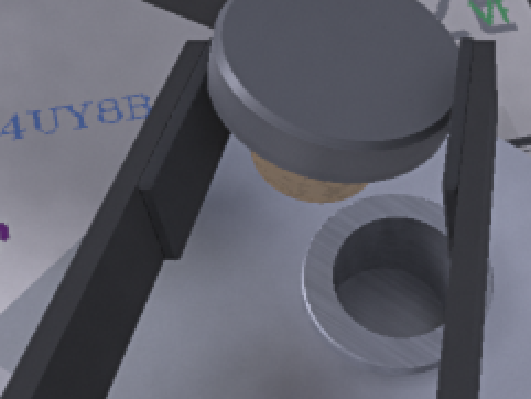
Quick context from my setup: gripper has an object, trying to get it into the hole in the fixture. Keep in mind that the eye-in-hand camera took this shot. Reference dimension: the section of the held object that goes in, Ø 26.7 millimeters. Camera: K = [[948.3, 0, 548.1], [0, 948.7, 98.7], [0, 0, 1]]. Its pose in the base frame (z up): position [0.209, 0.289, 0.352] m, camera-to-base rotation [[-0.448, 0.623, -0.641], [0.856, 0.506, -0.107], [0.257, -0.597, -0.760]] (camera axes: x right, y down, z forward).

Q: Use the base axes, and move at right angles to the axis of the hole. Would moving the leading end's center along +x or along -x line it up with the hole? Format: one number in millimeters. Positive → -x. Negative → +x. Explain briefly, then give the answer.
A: Move right ≈ 19.7 mm, along [-0.41, 0.91, 0.00]
Move to the far side ≈ 3.7 mm, along [-0.91, -0.41, 0.00]
x: 19.7 × -0.41 + 3.7 × -0.91 = -11.4 mm
Answer: 11.4
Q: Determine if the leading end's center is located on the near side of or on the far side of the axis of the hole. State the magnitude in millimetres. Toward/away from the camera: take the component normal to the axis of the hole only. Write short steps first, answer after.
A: Leading end at (314, 152), hole at (400, 274)
Gap along the axis ≈ 43.6 mm
Pushed straight in, it lands at (299, 274)
Its miss has a component of 16.9 px to the near side
Scale that way ≈ 4.51 px/mm
Offset = 16.9 / 4.51 = 3.7 mm
Answer: 3.7 mm to the near side
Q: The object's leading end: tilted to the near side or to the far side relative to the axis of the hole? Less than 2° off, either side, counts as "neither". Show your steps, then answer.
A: Leading end at (314, 152)
20 mm back along its center line: (340, 70)
If it were straight, that would be at (324, 78)
The difference has a component of 12.4 px to the far side
At about 5.26 px/mm, that's 12.4 / 5.26 = 2.4 mm
Its top leans asin(2.4 / 20) = 7° that way, so its leading end points to the near side
Answer: Near side
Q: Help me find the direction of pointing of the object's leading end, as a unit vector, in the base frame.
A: [0.15, -0.04, -0.99]
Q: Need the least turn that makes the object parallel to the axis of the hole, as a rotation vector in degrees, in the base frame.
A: [2, 8, 0]
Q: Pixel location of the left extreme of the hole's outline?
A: (333, 262)
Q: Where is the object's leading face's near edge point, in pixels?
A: (302, 201)
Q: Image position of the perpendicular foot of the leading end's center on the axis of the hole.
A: (435, 158)
